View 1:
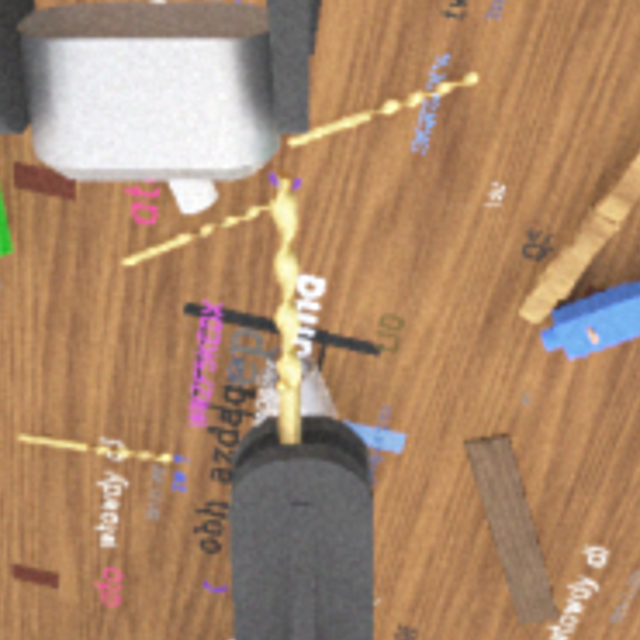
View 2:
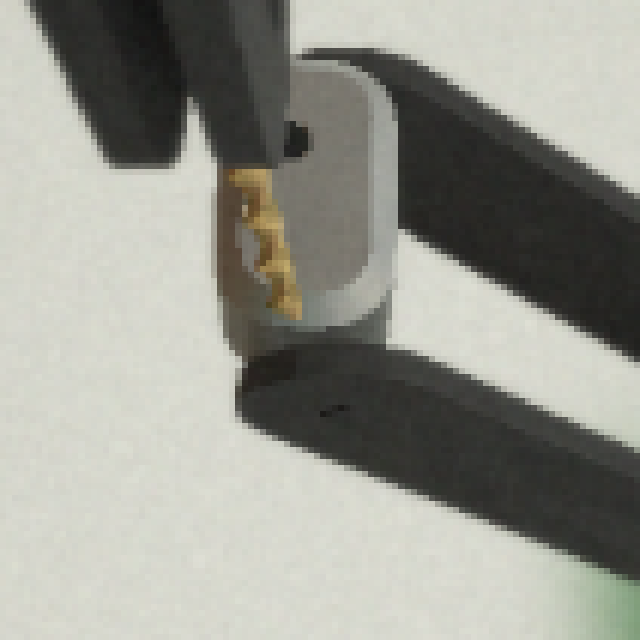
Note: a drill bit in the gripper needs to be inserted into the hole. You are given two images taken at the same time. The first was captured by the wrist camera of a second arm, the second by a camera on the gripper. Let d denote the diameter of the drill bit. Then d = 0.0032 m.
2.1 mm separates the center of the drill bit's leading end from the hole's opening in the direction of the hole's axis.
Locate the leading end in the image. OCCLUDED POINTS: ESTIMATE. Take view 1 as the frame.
(283, 174)
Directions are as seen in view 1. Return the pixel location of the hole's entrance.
(131, 156)
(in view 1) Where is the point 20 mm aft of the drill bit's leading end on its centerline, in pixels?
(287, 314)
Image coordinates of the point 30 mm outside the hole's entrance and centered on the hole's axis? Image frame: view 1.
(152, 372)
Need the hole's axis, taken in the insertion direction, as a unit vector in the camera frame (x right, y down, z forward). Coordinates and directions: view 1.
[0.00, -0.86, -0.51]
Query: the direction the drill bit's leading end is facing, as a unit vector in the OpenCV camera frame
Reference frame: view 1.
[-0.01, -0.81, -0.59]
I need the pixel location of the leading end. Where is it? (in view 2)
(285, 309)
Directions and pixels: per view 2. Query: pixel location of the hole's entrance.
(288, 139)
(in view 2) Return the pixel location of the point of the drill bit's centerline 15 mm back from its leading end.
(264, 233)
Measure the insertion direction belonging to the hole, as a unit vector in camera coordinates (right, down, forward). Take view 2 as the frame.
[-0.08, 0.29, 0.95]
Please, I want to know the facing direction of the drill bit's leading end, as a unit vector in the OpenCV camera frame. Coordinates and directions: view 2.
[0.01, 0.29, 0.96]
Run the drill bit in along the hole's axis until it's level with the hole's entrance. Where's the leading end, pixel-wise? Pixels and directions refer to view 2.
(286, 318)
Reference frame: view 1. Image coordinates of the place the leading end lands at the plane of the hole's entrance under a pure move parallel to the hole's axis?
(283, 157)
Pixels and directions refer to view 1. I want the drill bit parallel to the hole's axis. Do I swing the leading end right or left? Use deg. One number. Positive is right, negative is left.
1
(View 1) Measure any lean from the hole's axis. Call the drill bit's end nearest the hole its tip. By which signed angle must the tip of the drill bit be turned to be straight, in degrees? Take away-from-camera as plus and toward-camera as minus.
+5°
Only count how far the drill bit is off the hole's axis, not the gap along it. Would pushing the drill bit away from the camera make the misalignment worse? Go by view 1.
No
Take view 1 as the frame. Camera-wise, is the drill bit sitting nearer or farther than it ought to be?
nearer
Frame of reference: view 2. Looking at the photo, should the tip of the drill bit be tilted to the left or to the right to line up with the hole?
To the left.
